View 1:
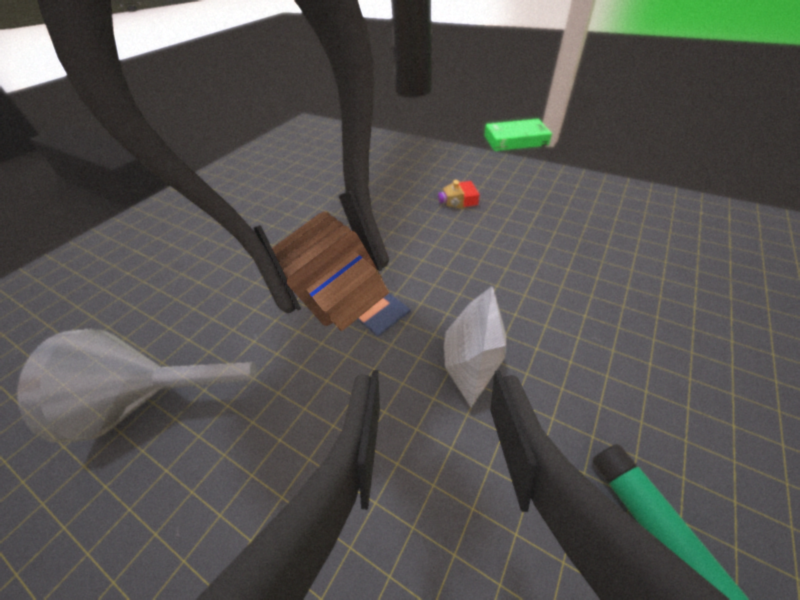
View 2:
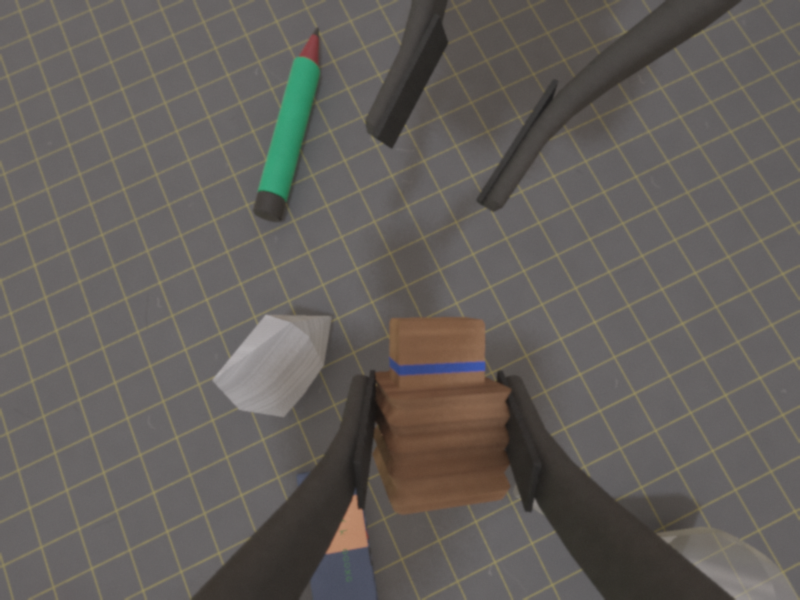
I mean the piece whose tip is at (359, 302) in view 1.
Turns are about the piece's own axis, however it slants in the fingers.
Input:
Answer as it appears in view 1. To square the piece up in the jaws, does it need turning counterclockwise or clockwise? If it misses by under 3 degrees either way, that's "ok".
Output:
clockwise
